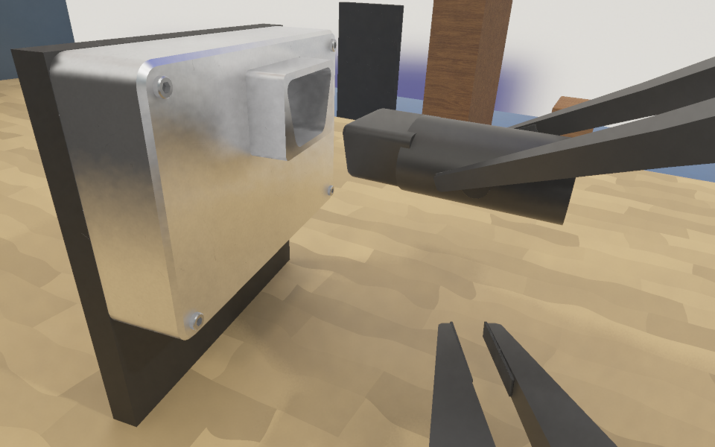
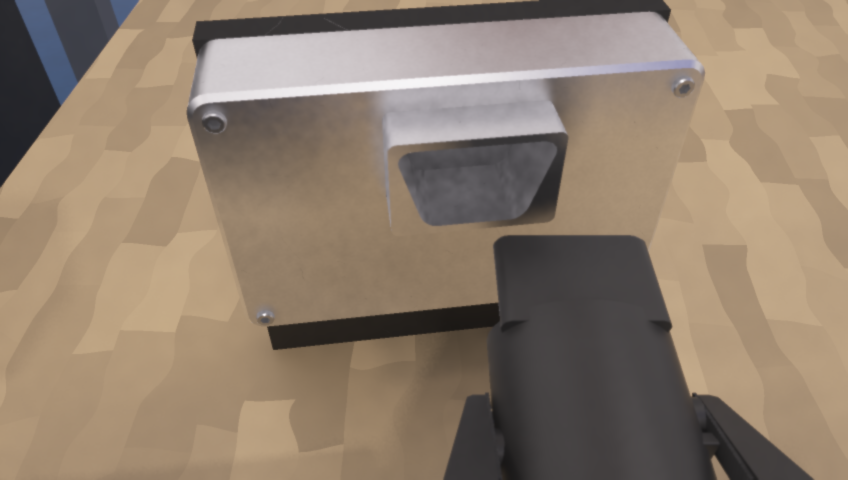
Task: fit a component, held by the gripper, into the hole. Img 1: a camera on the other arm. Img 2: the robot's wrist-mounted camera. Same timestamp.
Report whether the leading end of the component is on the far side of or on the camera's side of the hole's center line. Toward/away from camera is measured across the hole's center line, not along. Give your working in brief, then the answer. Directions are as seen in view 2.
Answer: View 2: tip at (563, 265), hole at (476, 186)
View 1: tip at (362, 142), hole at (311, 107)
Let g be the gap along the axis, d the offset away from view 2's camera, and s the offset to the right in view 2
s ≈ 11.9 mm
In view 2 it looks 21.7 mm out along the axis: 0.66 g + 0.75 d - 0.05 s = 21.7
In view 1 it looks 18.7 mm out along the axis: 0.92 g + 0.21 d + 0.33 s = 18.7
Solving: g = 11.6 mm, d = 19.5 mm
Answer: far side
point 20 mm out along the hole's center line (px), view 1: (372, 114)
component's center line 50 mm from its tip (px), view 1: (506, 169)
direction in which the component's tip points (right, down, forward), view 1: [-0.90, -0.23, 0.38]
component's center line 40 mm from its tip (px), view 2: (595, 431)
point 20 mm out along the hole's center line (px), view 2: (495, 253)
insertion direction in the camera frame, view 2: [-0.13, -0.70, 0.71]
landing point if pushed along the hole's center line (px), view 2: (549, 229)
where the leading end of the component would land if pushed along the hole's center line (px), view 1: (331, 138)
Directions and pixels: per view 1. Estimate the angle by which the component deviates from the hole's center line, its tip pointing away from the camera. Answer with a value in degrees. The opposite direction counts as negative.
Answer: 7
